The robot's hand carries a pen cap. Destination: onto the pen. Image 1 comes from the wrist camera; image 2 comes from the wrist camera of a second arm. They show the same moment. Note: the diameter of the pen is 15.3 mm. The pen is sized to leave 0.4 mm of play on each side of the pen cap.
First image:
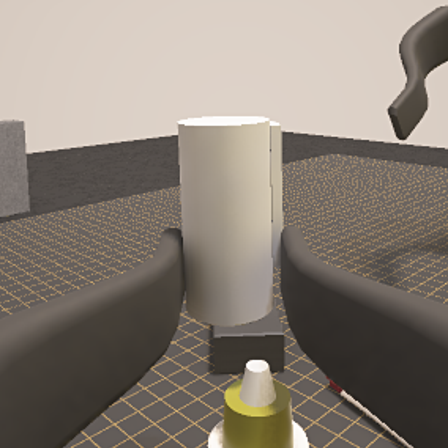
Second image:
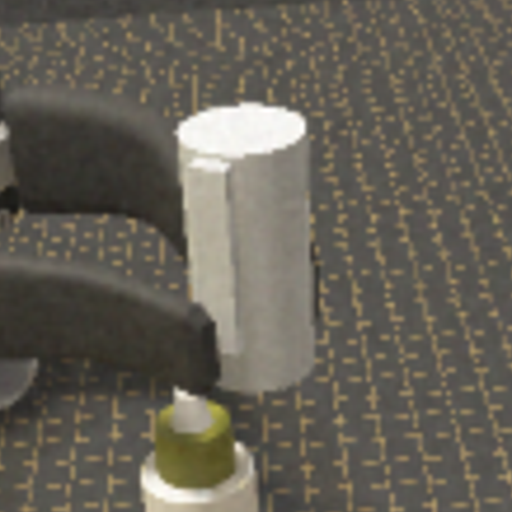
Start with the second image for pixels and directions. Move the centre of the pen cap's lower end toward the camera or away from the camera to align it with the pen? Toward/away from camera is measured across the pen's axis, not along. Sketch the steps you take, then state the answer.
The second image: bottom at (256, 363), pen at (188, 391)
The first image: bottom at (229, 305), pen at (257, 365)
Let g be the gap along the axis, d the offset away from the second image's camera, and s the offset to the right in the second image
s ≈ 12.5 mm
In the second image it looks 3.5 mm out along the axis: 0.84 g + 0.54 d - 0.02 s = 3.5
In the first image it looks 12.5 mm out along the axis: 0.86 g - 0.38 d + 0.33 s = 12.5
Solving: g = 7.6 mm, d = -4.9 mm
So: away
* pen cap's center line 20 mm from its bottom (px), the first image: (226, 220)
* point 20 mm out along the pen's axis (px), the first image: (256, 273)
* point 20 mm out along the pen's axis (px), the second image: (176, 293)
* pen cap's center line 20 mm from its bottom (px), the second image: (250, 259)
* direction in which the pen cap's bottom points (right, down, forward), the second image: [0.05, 0.81, 0.59]
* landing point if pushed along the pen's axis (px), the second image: (259, 399)
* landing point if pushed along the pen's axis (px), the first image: (230, 337)

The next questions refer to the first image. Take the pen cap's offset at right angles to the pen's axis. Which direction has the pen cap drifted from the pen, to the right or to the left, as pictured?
It has drifted to the left.

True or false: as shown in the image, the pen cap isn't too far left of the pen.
False
